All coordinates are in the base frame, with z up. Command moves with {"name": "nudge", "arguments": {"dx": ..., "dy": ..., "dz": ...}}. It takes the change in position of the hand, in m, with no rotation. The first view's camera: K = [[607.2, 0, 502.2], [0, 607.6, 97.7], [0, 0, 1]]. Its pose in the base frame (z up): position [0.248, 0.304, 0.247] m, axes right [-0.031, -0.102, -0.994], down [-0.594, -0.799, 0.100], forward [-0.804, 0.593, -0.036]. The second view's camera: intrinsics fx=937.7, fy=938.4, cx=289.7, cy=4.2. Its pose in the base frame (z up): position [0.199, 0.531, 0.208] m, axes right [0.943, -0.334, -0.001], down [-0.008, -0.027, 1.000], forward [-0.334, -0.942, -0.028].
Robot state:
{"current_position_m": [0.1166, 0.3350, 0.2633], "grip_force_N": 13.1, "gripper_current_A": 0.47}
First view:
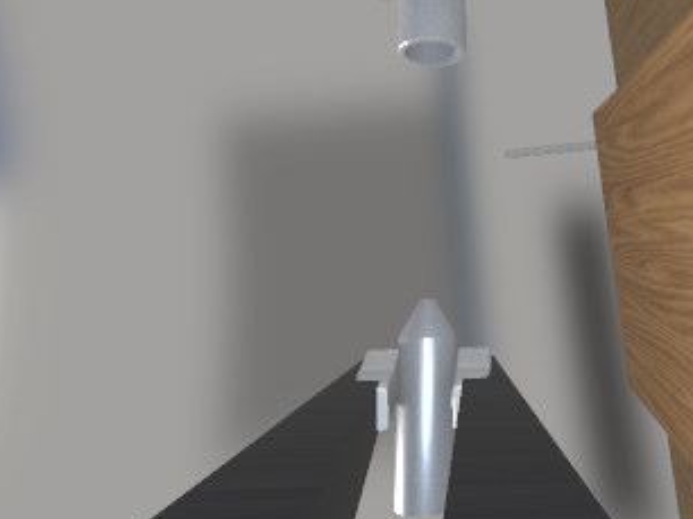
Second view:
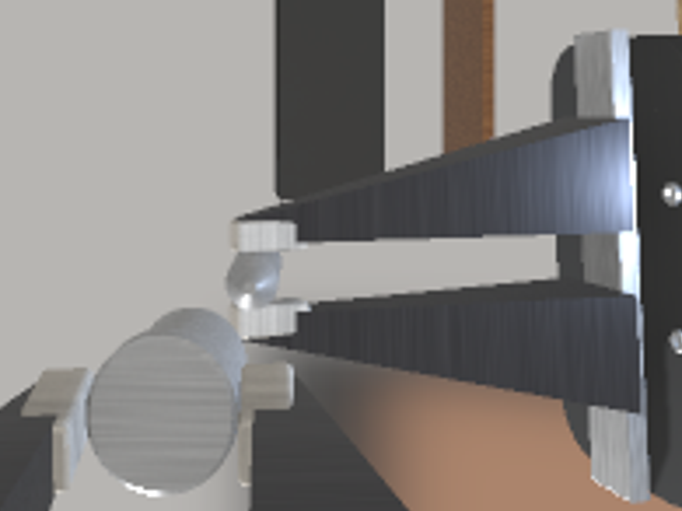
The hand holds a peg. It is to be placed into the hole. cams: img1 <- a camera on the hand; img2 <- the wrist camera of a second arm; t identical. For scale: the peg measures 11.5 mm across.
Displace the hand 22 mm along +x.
{"name": "nudge", "arguments": {"dx": 0.0220, "dy": 0.0000, "dz": 0.0000}}
